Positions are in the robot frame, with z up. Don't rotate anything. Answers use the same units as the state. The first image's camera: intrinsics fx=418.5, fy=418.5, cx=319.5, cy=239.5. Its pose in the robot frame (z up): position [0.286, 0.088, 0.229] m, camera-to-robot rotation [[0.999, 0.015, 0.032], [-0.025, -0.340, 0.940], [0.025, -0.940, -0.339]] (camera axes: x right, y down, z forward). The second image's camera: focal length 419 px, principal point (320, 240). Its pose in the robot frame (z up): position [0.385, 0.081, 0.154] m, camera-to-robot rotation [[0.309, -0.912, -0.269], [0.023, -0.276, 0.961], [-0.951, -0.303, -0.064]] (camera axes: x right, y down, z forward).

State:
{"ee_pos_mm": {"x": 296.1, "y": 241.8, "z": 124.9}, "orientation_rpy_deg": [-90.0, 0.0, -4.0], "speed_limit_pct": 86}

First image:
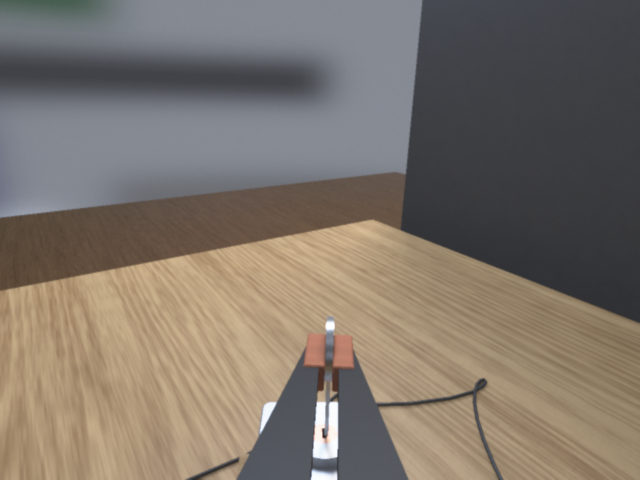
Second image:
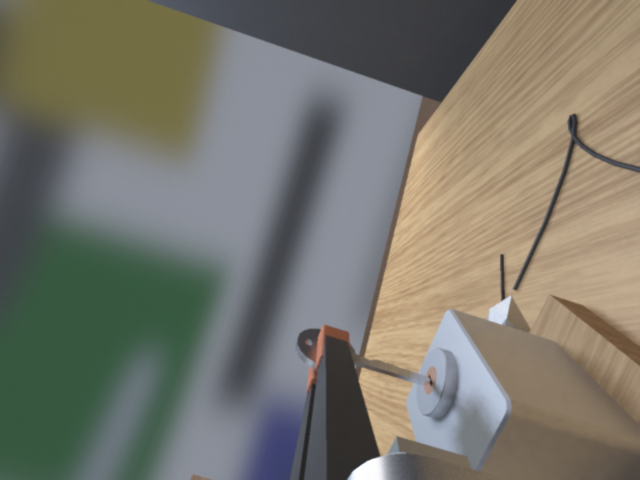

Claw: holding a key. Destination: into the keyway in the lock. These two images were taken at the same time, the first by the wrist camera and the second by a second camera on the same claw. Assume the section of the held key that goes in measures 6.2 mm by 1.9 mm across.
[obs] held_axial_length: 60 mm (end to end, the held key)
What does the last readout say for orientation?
[-90.0, 0.0, -4.0]

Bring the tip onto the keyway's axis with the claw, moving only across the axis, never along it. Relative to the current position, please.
{"x": -0.9, "y": 2.5, "z": 0.0}
